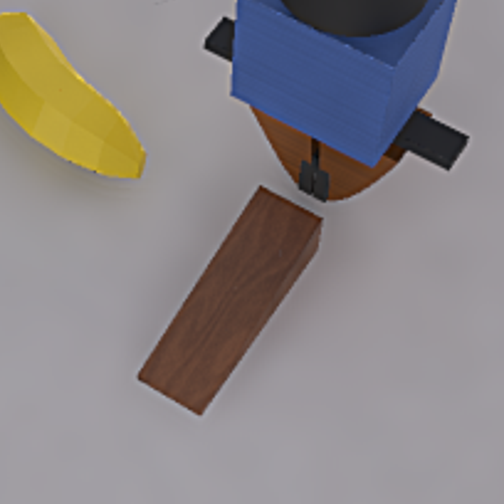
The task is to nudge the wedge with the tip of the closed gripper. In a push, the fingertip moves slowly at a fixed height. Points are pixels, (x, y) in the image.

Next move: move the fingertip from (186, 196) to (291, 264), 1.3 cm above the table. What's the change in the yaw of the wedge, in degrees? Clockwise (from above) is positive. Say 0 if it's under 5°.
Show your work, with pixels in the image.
In the image, it goes mostly right.
The center of mass is at (245, 281). Projected to the push's height, it's at (246, 274).
The push's line passes above the center of mass.
Pushing right, above the center of mass, turns it clockwise.
Answer: 43
